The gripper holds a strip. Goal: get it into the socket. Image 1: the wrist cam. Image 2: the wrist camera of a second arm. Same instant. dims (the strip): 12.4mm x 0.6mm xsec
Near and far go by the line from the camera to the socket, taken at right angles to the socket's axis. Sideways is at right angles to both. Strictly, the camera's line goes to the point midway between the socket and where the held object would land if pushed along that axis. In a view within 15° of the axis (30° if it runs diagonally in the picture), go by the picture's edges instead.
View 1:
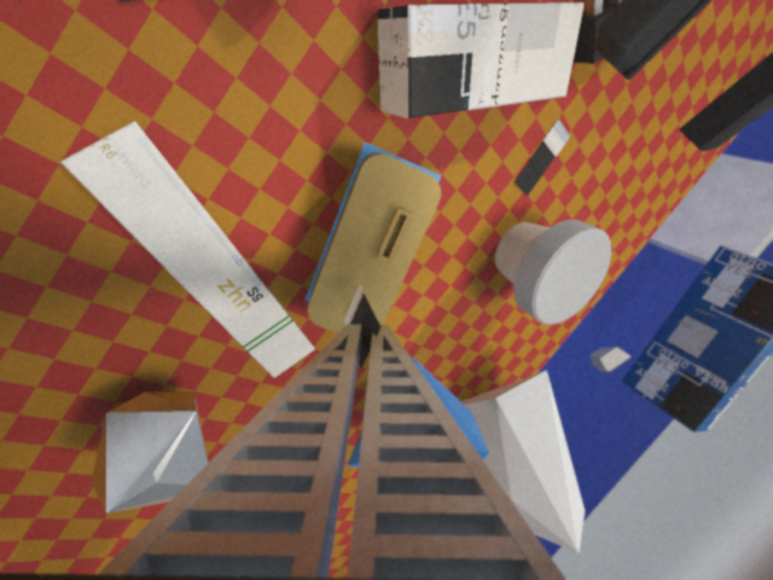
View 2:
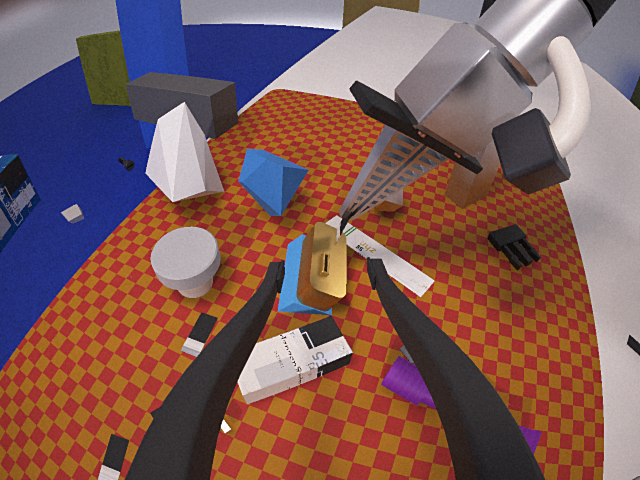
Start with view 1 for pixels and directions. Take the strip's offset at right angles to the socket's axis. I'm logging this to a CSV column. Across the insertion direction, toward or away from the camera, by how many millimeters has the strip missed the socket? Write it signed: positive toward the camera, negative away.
-17
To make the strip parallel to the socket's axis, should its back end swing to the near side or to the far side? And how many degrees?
4.2 degrees to the near side
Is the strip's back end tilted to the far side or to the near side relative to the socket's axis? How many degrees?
4.2 degrees to the far side
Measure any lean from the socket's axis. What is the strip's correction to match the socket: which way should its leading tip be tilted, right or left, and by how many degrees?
Right, 9.2 degrees
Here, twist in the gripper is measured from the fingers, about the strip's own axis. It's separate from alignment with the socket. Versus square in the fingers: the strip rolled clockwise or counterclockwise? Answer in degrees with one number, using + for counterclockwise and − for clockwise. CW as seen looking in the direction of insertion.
-23.8
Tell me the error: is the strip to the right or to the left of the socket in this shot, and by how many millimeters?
To the left, 17 millimeters
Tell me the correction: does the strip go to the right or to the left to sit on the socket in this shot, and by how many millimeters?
To the right, 17 millimeters
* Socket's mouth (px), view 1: x=394, y=236
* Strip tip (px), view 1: x=349, y=297
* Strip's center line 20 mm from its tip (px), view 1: x=362, y=328
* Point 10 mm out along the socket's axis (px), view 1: x=398, y=245
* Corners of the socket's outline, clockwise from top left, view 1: x=400, y=214, x=406, y=216, x=388, y=258, x=382, y=256
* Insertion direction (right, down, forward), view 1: [-0.09, -0.36, 0.93]
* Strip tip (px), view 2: x=335, y=238
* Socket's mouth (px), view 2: x=326, y=262
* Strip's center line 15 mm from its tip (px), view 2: x=343, y=223
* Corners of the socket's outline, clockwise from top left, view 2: x=325, y=253, x=328, y=254, x=327, y=271, x=324, y=270
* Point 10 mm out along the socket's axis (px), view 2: x=334, y=253
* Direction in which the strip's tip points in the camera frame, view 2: [-0.31, 0.64, 0.70]
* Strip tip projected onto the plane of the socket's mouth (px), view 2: x=334, y=239
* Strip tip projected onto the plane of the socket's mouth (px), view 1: x=349, y=297
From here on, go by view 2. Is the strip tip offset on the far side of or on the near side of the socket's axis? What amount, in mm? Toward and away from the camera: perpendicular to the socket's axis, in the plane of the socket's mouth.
23 mm to the far side
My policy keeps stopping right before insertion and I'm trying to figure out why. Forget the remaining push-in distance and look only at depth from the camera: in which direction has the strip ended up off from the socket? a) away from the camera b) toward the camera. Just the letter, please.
a
